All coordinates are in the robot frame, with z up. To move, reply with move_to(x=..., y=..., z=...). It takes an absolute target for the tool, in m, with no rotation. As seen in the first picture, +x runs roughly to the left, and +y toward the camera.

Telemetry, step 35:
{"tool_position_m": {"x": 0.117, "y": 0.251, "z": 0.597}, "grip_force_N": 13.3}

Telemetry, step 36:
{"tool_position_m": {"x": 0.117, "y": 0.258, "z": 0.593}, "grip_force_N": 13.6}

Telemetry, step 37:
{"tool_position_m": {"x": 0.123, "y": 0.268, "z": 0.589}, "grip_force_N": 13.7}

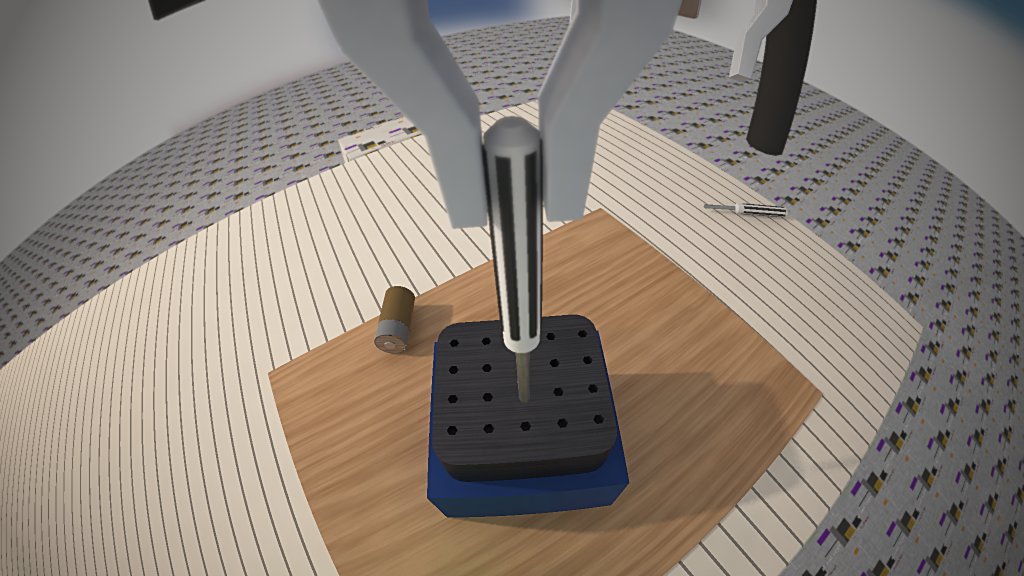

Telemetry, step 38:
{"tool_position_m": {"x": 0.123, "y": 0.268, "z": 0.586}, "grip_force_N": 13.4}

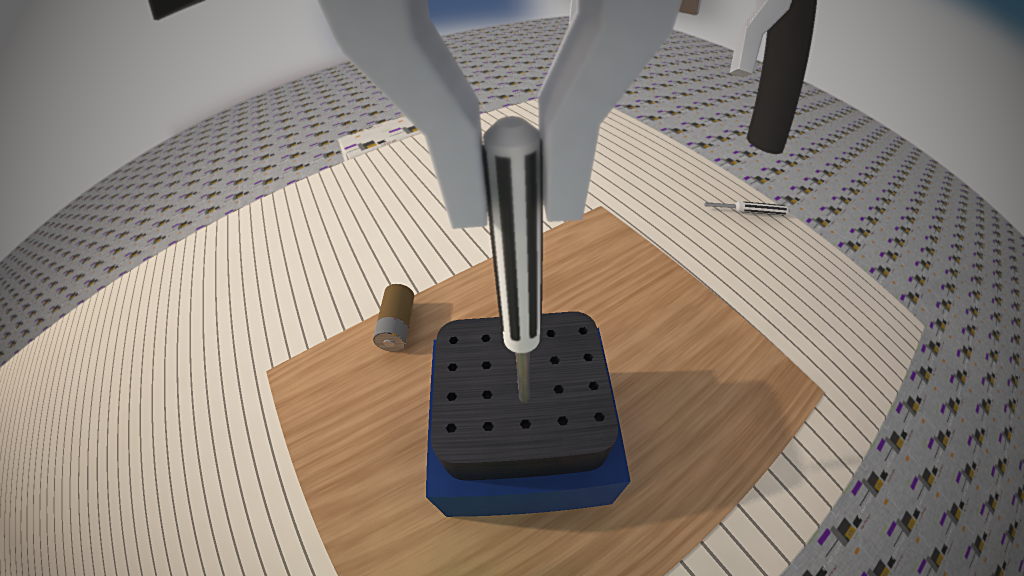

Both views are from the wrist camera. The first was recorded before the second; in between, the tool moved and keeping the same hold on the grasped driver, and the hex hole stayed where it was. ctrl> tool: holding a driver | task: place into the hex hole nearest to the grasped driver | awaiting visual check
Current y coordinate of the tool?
0.268
